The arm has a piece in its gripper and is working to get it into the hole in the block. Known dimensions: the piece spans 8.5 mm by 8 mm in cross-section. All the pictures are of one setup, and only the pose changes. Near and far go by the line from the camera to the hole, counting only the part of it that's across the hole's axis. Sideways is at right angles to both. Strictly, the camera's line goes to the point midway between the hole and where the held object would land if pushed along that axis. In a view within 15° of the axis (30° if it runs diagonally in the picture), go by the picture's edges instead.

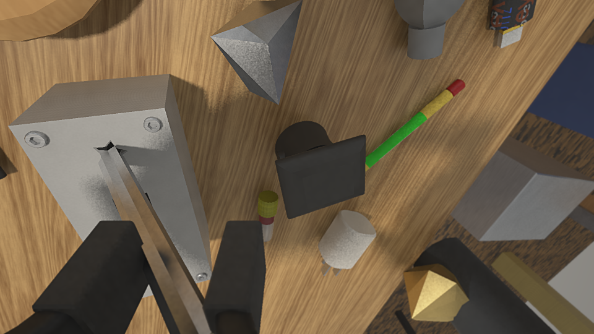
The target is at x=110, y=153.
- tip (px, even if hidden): x=109, y=155

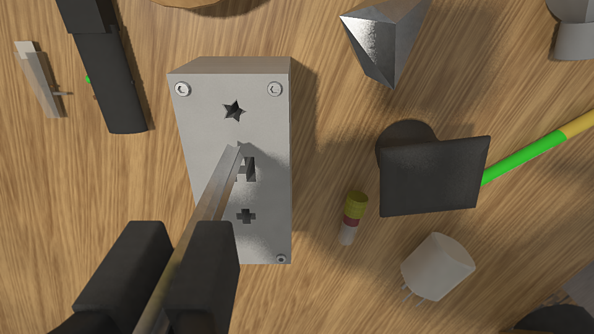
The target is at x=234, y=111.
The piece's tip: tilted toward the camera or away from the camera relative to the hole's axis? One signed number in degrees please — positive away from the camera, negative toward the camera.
0
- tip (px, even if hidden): x=233, y=151

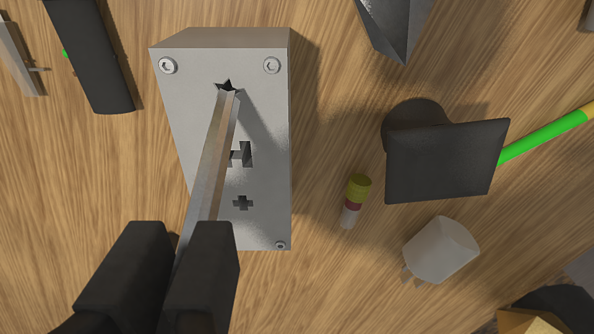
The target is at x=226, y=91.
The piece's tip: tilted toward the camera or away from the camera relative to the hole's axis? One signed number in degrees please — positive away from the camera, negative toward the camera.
-19
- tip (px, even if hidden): x=228, y=95

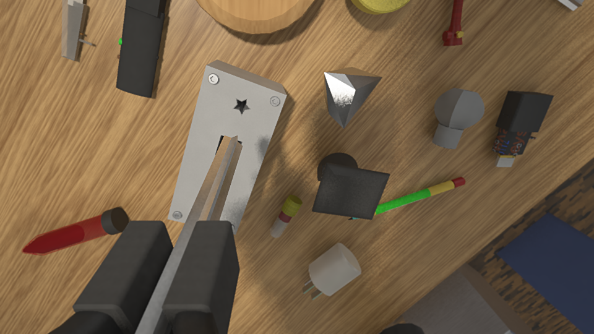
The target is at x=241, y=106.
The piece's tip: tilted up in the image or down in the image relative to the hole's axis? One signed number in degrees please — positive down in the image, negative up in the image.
-10
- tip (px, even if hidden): x=232, y=142

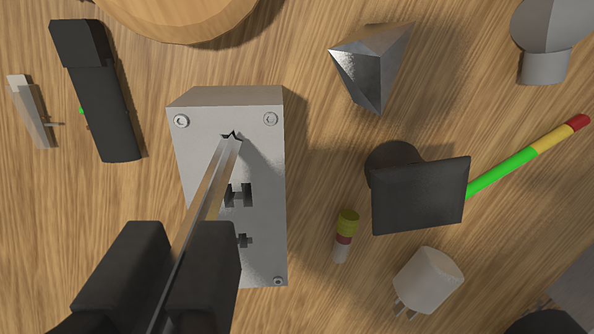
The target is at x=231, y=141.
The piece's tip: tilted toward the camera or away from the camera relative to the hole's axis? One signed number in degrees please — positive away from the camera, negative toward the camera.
-8
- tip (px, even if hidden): x=231, y=142

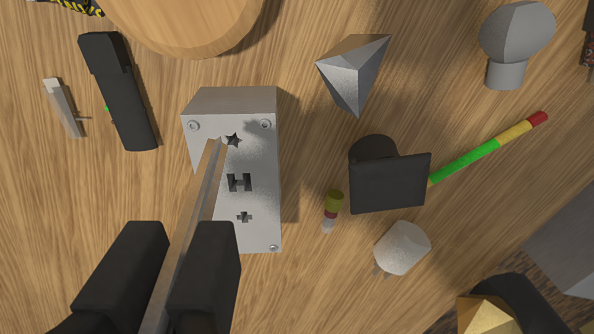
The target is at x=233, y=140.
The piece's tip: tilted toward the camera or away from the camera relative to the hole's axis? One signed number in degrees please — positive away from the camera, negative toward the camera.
1
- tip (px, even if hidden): x=217, y=144

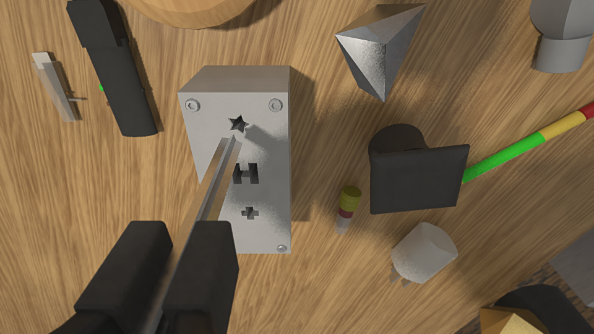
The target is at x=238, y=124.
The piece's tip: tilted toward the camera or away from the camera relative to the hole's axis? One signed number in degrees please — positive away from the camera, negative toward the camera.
0
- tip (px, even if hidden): x=231, y=142
